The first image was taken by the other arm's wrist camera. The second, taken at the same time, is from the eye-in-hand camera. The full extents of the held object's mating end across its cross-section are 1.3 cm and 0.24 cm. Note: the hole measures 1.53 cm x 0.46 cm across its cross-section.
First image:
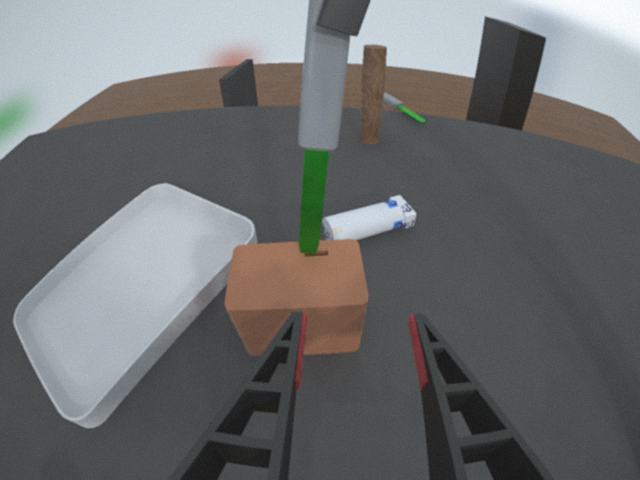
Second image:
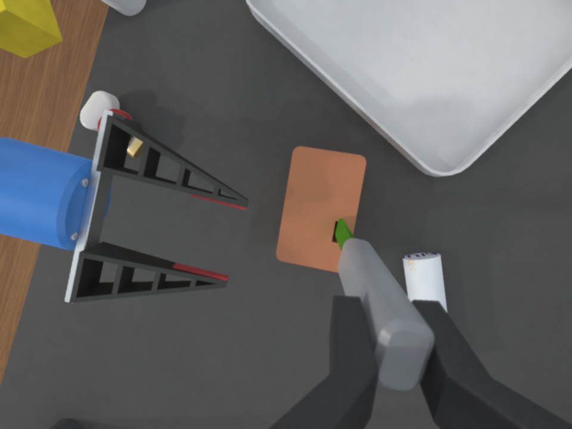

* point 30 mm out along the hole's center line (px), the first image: (314, 218)
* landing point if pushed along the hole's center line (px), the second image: (338, 224)
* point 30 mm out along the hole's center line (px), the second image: (335, 237)
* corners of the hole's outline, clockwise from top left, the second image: (335, 220), (341, 222), (338, 243), (331, 241)
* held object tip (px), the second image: (338, 224)
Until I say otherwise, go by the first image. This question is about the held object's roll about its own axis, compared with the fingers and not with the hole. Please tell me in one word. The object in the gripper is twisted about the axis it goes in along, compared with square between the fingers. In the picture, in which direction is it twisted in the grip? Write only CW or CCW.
CW
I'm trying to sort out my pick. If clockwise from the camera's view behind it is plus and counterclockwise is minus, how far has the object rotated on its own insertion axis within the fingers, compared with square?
10°
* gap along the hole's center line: 1 mm
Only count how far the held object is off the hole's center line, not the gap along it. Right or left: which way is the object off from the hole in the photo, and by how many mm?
Left, 5 mm
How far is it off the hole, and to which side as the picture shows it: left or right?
5 mm to the left
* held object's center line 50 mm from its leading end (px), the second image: (347, 245)
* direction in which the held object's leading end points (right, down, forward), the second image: [0.04, -0.20, 0.98]
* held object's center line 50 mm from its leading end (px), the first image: (314, 183)
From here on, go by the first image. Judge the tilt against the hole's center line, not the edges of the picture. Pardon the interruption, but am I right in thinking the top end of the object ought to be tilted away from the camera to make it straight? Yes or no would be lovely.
No
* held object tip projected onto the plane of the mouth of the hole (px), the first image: (308, 253)
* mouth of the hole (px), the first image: (316, 253)
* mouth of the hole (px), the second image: (336, 232)
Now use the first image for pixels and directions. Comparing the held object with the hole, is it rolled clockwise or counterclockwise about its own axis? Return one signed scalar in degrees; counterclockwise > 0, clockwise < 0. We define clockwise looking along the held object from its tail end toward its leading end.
-4
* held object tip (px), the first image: (308, 253)
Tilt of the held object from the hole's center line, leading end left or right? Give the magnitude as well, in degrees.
left, 7 degrees
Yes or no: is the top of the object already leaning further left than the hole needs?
no
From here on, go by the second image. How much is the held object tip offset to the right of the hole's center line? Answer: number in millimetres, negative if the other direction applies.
1
